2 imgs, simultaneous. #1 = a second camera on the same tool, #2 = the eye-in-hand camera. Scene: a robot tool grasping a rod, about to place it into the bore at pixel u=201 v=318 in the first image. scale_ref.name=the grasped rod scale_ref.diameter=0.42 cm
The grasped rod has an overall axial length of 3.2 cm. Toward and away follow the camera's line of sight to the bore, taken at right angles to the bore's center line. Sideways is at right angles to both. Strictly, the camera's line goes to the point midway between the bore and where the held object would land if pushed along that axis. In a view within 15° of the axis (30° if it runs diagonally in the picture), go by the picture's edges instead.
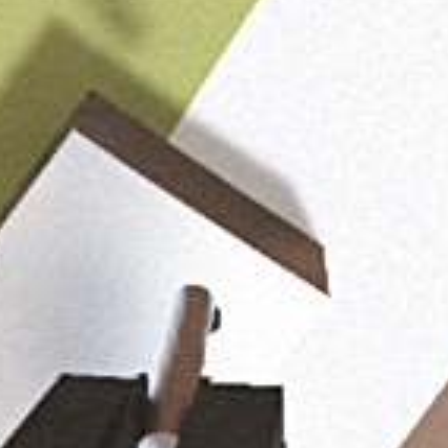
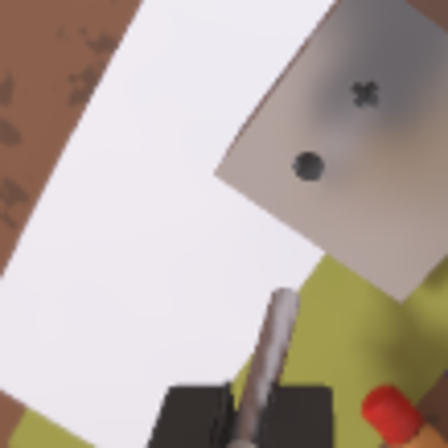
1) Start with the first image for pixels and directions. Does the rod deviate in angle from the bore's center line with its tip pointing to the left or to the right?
Right
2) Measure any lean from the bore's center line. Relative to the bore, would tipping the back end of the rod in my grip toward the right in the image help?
Yes
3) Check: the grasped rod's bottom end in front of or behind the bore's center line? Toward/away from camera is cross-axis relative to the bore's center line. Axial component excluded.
In front
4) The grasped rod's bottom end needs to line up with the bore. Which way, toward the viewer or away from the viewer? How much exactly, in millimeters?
Away, 10.7 mm
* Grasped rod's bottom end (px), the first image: [194, 302]
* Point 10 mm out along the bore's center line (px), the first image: [199, 354]
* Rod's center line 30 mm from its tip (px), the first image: [165, 442]
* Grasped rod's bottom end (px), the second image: [285, 299]
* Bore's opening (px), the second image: [308, 166]
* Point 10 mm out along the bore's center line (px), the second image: [295, 198]
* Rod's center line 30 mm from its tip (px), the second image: [246, 442]
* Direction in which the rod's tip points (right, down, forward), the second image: [0.04, -0.42, 0.91]
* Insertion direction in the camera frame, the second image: [0.09, -0.42, 0.91]
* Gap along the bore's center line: 19.6 mm
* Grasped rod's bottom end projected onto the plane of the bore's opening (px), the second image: [310, 229]
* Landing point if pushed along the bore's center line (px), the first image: [200, 233]
